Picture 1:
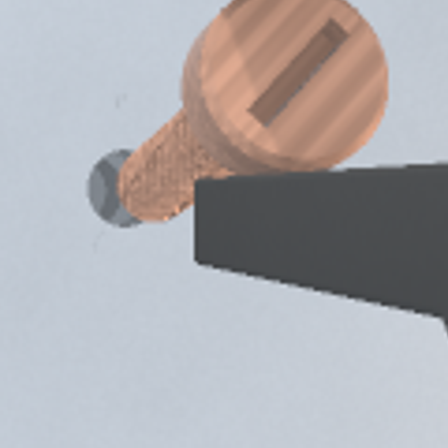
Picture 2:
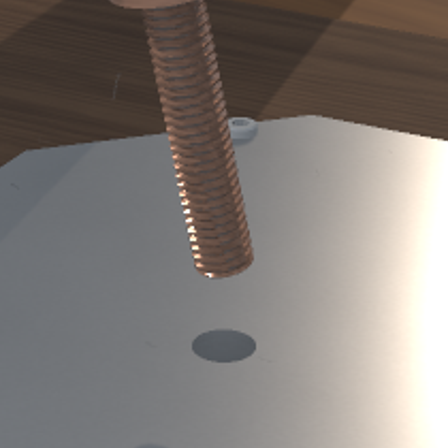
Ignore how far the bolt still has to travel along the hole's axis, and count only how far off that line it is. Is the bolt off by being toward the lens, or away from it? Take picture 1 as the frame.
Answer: Toward the lens, 1 mm.
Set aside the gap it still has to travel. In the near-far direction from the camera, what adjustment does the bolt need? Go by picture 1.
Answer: Move it farther from the camera.
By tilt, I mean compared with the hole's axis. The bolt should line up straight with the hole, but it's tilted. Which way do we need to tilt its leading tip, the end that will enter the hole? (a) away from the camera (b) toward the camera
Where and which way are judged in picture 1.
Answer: b
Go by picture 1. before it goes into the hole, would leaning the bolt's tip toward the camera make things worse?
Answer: no
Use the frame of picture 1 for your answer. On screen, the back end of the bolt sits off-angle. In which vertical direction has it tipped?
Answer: Up
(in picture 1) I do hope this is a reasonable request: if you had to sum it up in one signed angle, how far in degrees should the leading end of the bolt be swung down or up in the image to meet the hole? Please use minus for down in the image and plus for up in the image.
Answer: +10°
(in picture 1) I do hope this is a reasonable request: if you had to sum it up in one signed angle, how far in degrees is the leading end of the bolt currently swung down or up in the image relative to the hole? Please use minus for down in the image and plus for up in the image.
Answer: -10°
